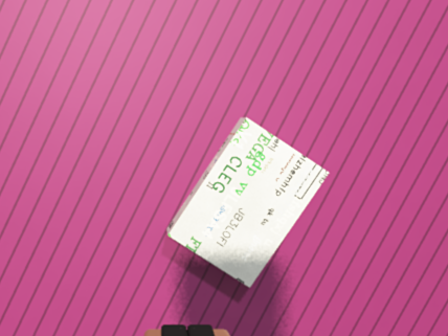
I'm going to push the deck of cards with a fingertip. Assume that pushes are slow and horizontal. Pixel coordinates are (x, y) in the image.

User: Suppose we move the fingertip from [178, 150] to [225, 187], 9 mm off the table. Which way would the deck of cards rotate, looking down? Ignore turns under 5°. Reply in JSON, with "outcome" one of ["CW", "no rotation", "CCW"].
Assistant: {"outcome": "no rotation"}
